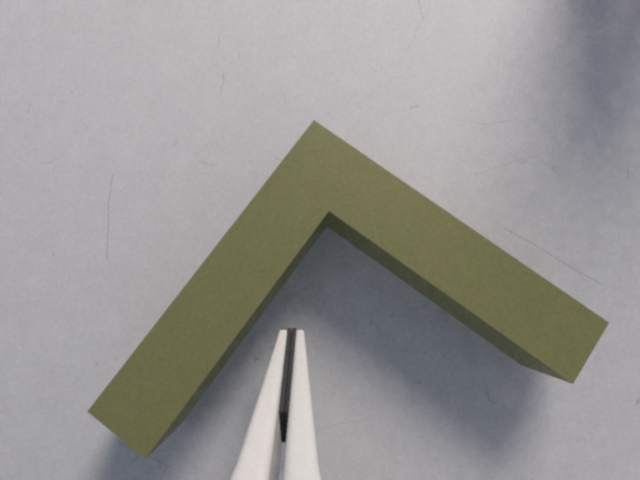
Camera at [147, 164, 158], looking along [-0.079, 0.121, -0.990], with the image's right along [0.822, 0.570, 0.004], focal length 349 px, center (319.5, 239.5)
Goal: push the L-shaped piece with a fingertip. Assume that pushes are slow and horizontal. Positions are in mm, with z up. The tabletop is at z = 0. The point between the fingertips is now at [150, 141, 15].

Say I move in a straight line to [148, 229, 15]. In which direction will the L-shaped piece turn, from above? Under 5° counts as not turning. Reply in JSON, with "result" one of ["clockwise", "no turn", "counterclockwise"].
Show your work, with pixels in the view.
The push goes from [292, 342] to [408, 165].
In the view, it goes mostly up.
The center of mass is at [335, 274].
The push's line passes through the center of mass.
Pushing up, through the center of mass, slides it with almost no turn.
Answer: {"result": "no turn"}
